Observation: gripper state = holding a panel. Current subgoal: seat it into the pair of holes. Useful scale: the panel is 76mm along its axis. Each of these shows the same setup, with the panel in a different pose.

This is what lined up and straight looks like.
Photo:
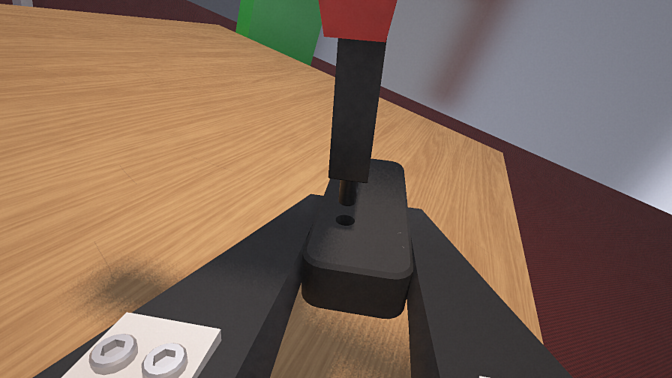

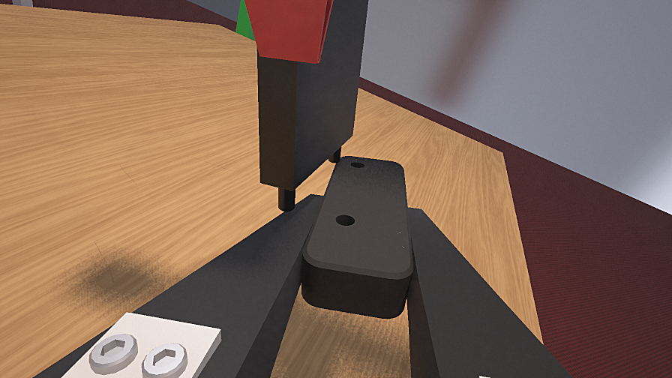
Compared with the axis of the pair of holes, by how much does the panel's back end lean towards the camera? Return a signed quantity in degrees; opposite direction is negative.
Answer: 0
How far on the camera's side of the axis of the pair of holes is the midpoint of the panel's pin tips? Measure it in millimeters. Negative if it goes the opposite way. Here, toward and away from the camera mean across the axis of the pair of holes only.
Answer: -2.7
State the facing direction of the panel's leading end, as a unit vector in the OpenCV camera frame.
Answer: [-0.09, 0.88, 0.46]
